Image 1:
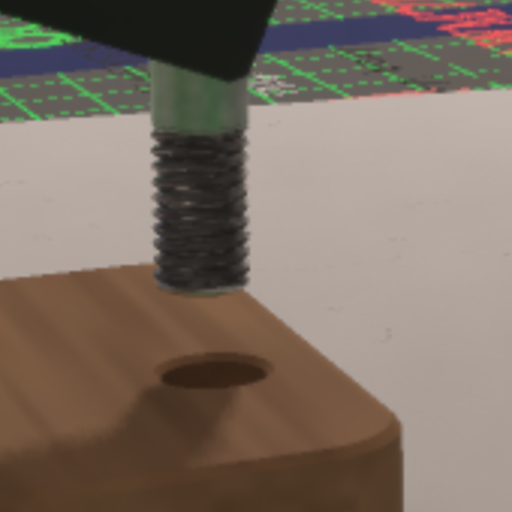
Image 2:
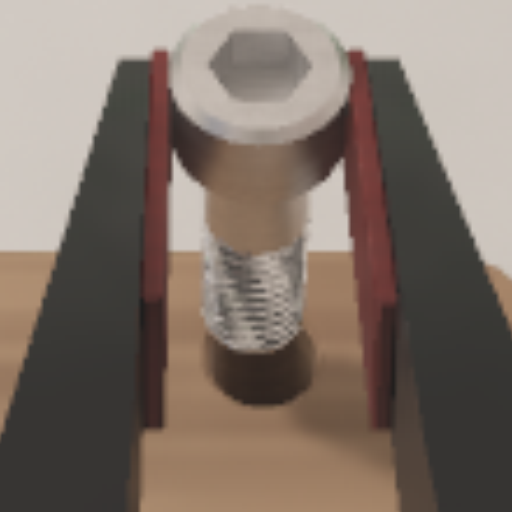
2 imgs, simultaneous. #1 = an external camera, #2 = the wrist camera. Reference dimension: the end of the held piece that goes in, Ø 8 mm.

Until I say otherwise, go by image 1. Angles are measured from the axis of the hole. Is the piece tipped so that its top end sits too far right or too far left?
right
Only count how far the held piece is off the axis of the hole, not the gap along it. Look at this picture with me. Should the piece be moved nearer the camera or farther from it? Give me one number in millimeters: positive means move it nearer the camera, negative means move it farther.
+0.6 mm
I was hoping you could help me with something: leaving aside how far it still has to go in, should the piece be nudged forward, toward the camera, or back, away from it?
forward
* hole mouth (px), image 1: x=213, y=370
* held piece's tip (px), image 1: x=202, y=284
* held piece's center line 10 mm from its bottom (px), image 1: x=200, y=163
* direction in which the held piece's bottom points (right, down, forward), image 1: [0.00, 0.96, 0.29]
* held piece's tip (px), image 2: x=253, y=312
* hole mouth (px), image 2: x=263, y=355
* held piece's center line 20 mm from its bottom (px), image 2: x=257, y=156
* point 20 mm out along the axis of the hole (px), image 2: x=263, y=213
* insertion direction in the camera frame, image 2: [0.04, 0.65, 0.76]
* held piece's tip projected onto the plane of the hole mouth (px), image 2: x=253, y=360
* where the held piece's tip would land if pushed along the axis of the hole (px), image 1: x=205, y=368
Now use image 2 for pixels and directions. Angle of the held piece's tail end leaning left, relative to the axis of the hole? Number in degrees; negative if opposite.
-1
